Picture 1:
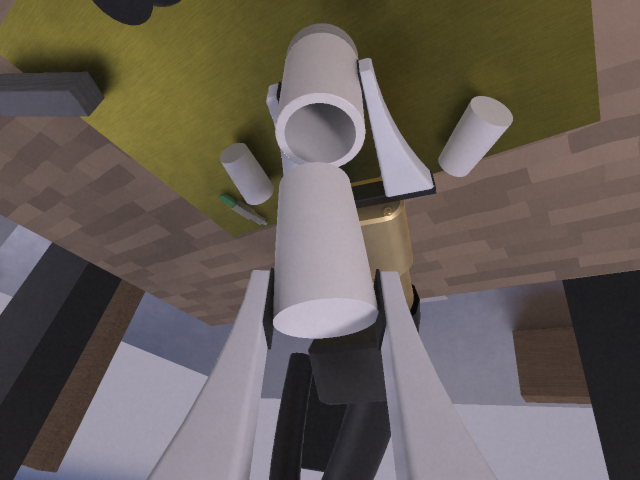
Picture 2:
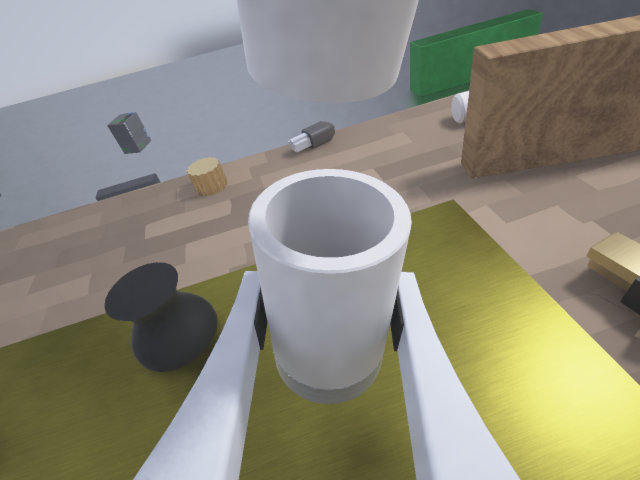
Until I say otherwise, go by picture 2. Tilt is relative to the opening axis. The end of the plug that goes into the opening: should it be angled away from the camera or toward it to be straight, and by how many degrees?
Toward the camera, 6°
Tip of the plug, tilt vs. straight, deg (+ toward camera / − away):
-6°
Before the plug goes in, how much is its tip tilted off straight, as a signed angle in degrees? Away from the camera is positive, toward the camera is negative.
+6°
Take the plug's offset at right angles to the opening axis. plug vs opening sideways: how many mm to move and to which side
1.2 mm, right
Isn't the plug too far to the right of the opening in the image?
No
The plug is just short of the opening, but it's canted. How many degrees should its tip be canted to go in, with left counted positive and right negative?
-4°
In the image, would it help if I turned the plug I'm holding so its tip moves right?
Yes
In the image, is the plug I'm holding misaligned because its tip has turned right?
No
